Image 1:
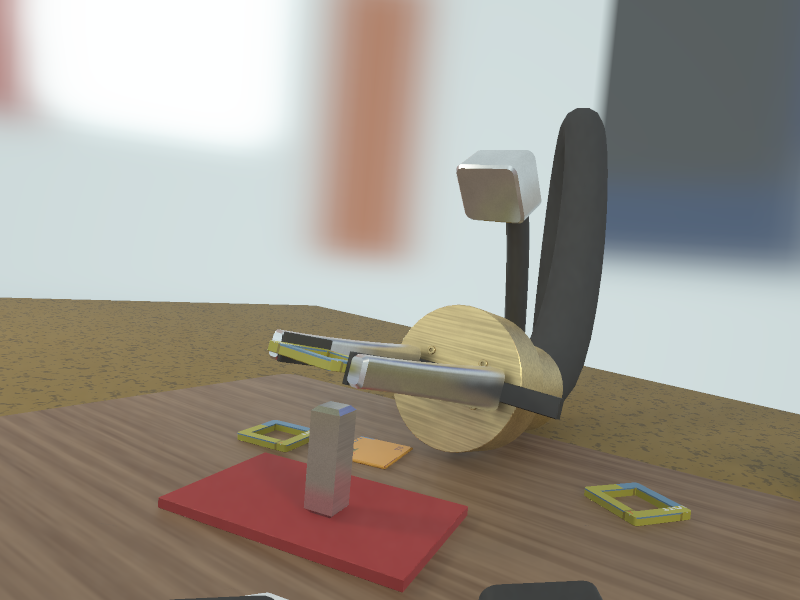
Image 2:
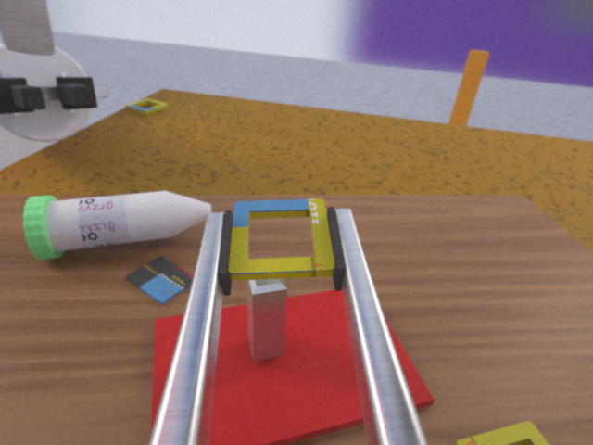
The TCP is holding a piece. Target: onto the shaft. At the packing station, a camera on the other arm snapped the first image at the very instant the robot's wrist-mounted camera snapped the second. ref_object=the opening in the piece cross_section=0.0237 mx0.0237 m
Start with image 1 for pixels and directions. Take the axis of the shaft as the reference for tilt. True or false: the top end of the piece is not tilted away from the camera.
False

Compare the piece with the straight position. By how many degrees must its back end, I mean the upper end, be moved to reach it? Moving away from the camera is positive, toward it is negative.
-5°
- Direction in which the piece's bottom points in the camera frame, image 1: [-0.24, 0.97, -0.05]
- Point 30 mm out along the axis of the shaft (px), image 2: (267, 211)
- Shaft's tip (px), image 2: (266, 276)
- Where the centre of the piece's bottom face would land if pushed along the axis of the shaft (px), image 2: (279, 273)
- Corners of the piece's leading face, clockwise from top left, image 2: (235, 209), (323, 206), (334, 277), (229, 281)
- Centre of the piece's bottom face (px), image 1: (325, 363)
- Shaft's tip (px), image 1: (334, 405)
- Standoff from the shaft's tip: 16 mm

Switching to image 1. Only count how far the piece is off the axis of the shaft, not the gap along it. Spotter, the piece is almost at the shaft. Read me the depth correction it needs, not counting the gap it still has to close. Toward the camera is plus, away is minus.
+2 mm
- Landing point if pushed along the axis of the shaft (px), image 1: (322, 403)

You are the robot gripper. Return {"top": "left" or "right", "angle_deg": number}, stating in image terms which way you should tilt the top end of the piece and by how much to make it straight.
{"top": "left", "angle_deg": 10}
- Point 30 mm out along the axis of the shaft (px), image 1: (340, 332)
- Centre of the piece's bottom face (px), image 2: (281, 240)

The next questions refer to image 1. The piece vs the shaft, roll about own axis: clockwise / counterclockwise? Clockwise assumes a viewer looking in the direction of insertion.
Clockwise
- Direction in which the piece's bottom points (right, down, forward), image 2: [-0.01, 0.71, 0.71]

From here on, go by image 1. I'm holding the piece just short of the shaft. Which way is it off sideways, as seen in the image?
Left.

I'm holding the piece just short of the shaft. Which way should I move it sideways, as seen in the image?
Right.

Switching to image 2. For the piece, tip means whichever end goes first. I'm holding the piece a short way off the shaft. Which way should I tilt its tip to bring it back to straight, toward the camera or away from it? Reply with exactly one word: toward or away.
toward

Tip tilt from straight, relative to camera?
11° away from the camera.
